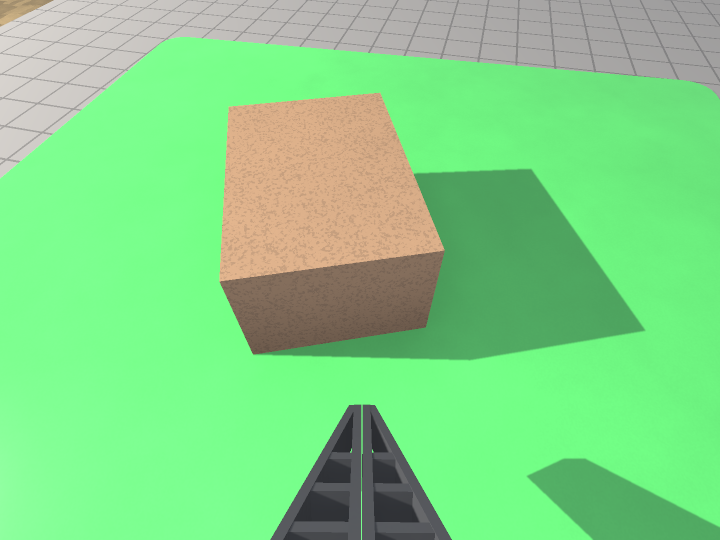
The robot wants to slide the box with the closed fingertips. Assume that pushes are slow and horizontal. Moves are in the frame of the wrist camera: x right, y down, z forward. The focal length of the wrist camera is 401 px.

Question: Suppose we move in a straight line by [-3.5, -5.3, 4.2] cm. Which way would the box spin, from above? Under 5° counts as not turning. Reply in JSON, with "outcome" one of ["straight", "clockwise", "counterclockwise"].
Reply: {"outcome": "clockwise"}
